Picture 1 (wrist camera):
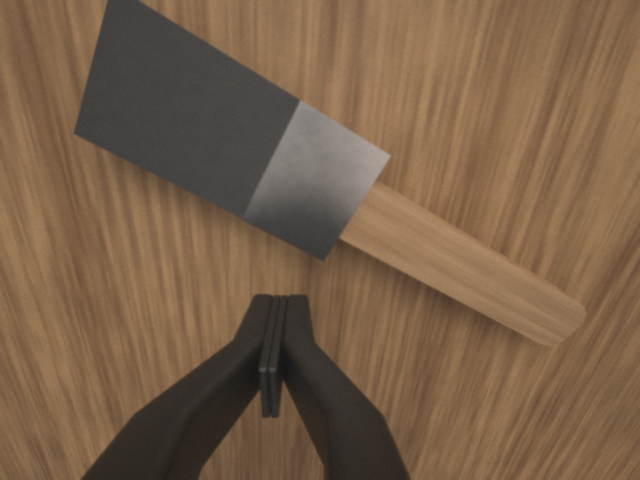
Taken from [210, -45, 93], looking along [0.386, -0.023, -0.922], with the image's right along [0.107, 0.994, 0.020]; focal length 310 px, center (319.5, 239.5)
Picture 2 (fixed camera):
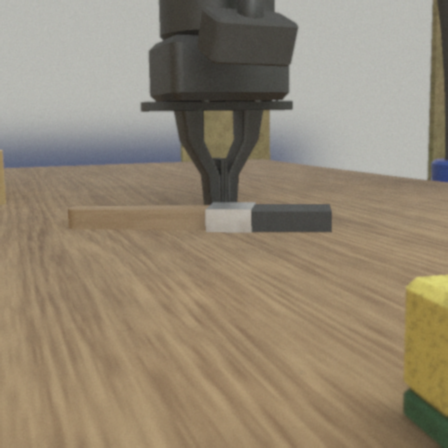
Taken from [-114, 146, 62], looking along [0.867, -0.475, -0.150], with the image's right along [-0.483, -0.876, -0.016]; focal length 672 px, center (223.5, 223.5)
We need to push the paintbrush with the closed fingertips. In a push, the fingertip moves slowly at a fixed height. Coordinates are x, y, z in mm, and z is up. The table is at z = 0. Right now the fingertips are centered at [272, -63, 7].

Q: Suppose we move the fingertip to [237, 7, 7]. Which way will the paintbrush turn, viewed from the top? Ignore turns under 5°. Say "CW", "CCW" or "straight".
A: CCW

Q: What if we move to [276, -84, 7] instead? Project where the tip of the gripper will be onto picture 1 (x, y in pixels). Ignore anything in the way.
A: [222, 331]

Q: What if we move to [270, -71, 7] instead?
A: [256, 312]
